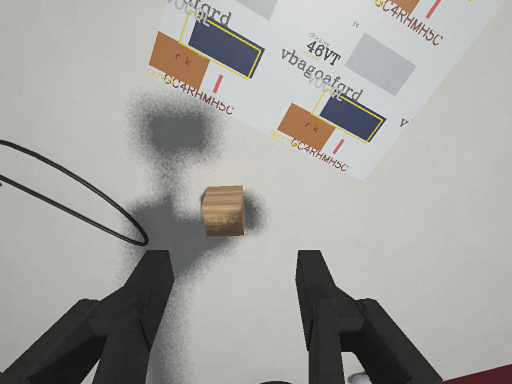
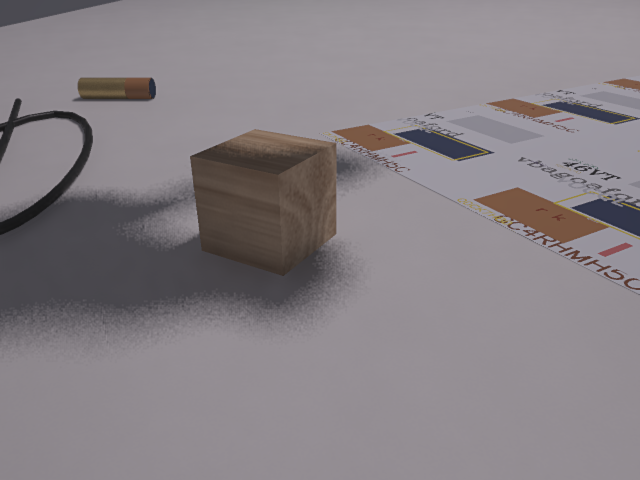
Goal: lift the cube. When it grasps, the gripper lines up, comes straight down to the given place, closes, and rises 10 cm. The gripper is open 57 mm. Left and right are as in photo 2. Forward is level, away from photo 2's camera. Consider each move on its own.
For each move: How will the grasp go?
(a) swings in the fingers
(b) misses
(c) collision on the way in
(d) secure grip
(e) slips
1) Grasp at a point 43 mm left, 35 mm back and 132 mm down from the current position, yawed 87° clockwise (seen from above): d
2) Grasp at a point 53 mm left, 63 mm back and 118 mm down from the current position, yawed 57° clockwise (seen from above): c
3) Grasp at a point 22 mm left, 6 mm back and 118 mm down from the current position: b
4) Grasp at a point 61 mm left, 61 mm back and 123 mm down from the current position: b
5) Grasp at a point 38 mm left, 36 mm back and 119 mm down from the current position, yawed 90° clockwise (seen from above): d
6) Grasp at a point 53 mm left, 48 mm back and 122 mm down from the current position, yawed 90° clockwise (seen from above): c
